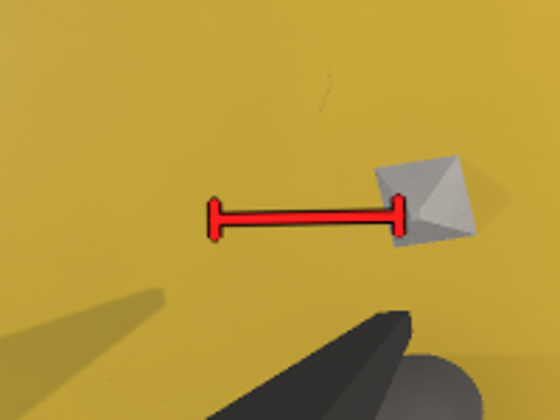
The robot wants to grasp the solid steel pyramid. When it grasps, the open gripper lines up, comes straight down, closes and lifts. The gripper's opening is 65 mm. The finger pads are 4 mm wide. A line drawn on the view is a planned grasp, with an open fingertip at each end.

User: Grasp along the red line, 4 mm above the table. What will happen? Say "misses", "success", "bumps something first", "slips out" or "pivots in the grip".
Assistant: bumps something first
